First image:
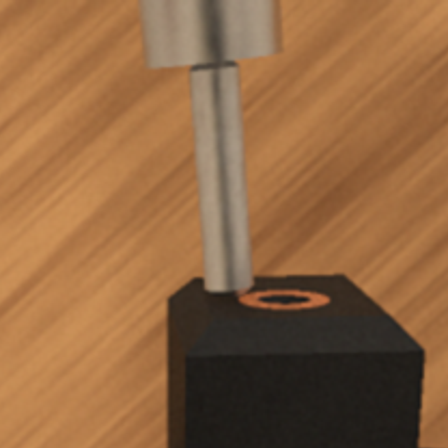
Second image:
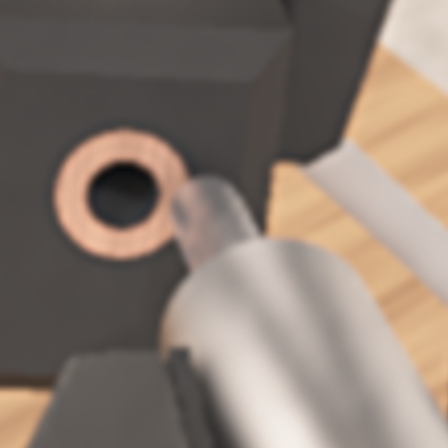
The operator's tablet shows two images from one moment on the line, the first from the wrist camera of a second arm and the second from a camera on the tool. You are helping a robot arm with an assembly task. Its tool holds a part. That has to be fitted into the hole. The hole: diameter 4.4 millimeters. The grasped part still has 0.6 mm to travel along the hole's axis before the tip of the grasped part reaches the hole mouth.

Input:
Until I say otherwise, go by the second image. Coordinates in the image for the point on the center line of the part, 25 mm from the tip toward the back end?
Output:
(298, 400)

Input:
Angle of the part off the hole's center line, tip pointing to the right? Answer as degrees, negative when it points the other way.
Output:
-5

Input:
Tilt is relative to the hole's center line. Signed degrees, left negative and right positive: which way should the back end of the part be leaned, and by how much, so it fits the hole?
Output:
-5°

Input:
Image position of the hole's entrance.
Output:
(122, 194)

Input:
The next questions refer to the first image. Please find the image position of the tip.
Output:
(229, 293)

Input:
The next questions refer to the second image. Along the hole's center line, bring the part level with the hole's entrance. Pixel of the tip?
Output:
(201, 202)

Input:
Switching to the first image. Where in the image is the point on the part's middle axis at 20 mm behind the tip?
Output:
(211, 32)

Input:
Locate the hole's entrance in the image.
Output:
(284, 300)

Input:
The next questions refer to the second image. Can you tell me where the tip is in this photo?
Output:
(202, 206)

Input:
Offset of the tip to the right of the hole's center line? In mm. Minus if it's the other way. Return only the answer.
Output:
4.2

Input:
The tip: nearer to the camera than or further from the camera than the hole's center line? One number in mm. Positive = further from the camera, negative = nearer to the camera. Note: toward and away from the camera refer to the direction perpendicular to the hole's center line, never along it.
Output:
1.5

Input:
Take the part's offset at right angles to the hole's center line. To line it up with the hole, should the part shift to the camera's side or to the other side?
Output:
the camera's side

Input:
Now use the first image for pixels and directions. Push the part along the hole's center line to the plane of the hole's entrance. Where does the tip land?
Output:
(229, 300)

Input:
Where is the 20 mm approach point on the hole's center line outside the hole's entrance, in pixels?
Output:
(292, 38)

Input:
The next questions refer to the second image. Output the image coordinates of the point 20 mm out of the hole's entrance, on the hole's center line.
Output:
(148, 345)
